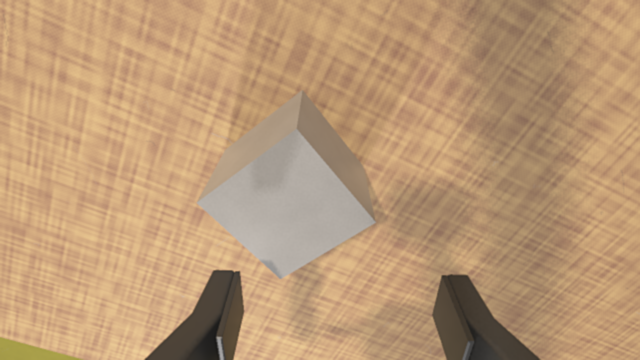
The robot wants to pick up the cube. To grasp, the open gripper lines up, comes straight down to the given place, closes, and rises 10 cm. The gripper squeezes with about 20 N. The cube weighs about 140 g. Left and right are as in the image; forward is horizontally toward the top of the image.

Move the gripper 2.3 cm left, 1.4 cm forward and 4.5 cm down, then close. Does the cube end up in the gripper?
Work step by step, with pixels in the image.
Open fingertips: (209, 197) and (366, 201)
Their height above the table: 3.4 cm
Way in: a finger hits the cube at (372, 217).
Answer: No.

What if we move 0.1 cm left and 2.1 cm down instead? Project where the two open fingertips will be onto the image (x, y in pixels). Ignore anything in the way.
(248, 254) and (419, 257)

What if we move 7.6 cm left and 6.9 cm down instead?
(126, 197) and (263, 199)

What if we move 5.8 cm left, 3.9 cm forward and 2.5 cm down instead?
(96, 169) and (286, 173)

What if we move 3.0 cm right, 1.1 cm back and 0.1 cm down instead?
(320, 309) and (505, 313)

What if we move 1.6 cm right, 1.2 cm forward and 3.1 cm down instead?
(288, 218) and (456, 221)

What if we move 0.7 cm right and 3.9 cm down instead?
(273, 230) and (429, 233)
